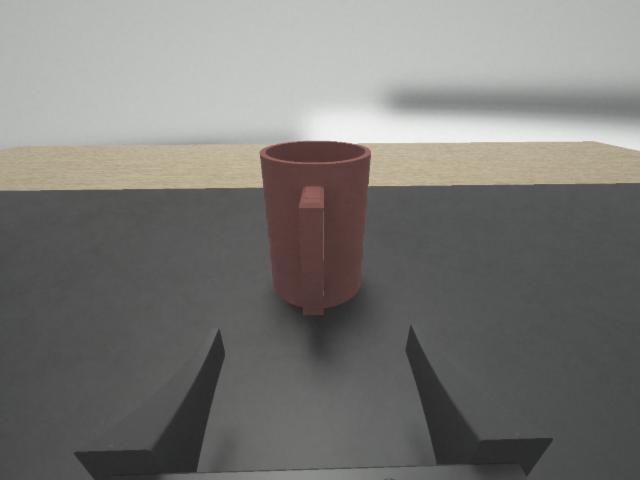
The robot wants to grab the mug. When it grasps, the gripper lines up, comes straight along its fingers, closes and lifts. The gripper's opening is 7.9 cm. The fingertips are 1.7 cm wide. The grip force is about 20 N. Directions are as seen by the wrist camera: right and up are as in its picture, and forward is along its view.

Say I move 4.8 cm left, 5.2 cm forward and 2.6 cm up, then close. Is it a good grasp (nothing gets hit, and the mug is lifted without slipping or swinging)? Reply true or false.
false

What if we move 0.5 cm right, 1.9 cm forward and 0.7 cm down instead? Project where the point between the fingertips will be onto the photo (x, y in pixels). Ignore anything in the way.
(326, 339)

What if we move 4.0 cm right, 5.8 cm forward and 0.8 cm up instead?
(381, 295)

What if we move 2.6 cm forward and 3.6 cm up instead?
(316, 251)
